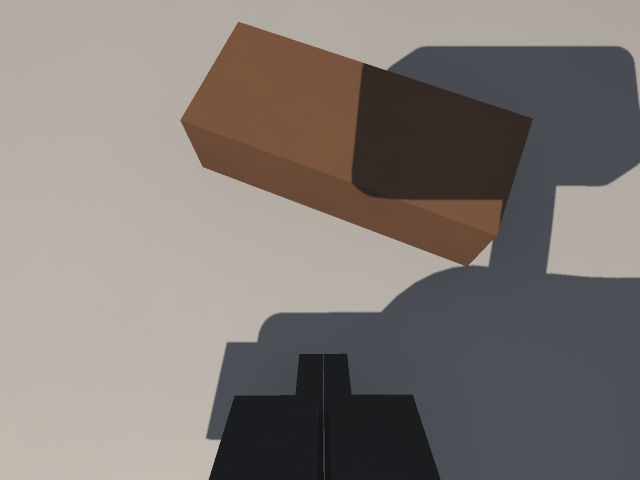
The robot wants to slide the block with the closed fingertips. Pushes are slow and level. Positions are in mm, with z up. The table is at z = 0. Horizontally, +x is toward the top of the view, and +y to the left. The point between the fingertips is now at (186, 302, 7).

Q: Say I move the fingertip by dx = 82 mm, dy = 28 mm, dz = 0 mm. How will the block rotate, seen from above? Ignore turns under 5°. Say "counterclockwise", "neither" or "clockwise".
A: clockwise

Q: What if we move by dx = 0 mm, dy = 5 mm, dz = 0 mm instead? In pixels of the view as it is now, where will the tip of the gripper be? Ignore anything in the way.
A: (303, 388)
